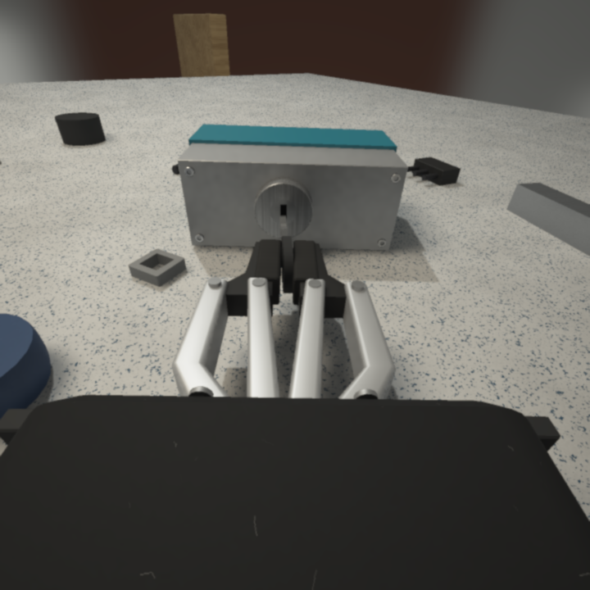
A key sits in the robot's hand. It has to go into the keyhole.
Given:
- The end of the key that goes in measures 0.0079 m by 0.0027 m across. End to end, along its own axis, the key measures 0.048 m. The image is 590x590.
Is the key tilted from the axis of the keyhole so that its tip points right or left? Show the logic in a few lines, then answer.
Tip at [282, 217]
30 mm back along its center line: [286, 255]
If it were straight, that would be at [280, 248]
The difference has a component of 5.6 px right
At about 2.31 px/mm, that's 5.6 / 2.31 = 2.4 mm
Its tail end leans asin(2.4 / 30) = 5° that way, so its tip points left
Answer: Left
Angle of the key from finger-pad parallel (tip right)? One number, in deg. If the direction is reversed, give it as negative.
-4
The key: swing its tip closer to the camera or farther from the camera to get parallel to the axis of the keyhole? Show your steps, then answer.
Tip at [282, 217]
30 mm back along its center line: [286, 255]
If it were straight, that would be at [280, 248]
The difference has a component of 7.8 px farther from the camera
At about 2.01 px/mm, that's 7.8 / 2.01 = 3.9 mm
Its tail end leans asin(3.9 / 30) = 7° that way, so its tip points closer to the camera
Answer: Farther
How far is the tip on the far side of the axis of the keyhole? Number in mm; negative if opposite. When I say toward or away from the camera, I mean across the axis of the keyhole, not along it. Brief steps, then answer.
Tip at [282, 217], keyhole at [283, 212]
Gap along the axis ≈ 8.8 mm
Pushed straight in, it lands at [282, 210]
Its miss has a component of 1.5 px closer to the camera
Scale that way ≈ 1.81 px/mm
Offset = 1.5 / 1.81 = 0.8 mm
Answer: -0.8
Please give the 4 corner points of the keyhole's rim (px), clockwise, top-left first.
[280, 204], [286, 204], [286, 219], [280, 219]
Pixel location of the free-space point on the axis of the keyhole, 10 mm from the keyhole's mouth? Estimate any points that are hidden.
[283, 220]
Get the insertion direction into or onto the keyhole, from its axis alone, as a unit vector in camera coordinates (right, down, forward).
[-0.01, -0.61, 0.79]
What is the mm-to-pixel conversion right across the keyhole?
1.9
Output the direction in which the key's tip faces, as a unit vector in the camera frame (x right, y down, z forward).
[-0.08, -0.71, 0.70]
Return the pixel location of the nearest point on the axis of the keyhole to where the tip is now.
[283, 219]
